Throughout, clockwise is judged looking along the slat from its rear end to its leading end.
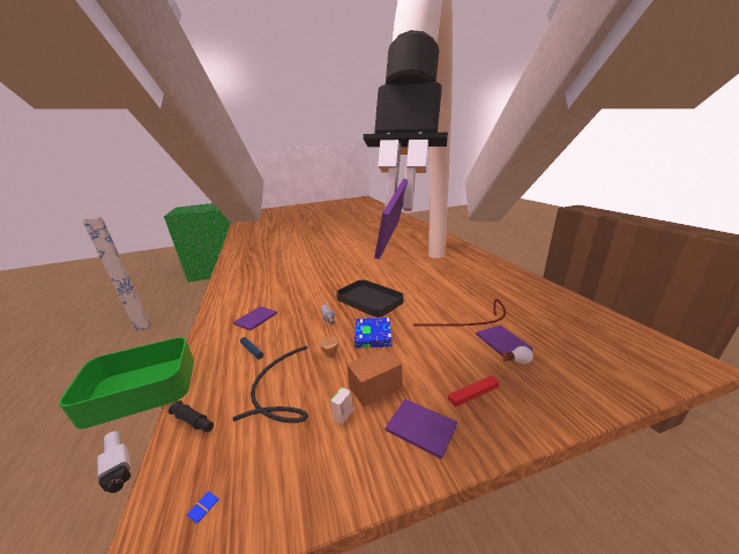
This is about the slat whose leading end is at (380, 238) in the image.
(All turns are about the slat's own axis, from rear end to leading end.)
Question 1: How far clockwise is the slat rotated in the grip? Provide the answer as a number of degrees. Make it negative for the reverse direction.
-12
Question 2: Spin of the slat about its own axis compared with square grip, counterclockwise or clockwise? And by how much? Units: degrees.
counterclockwise, 12 degrees
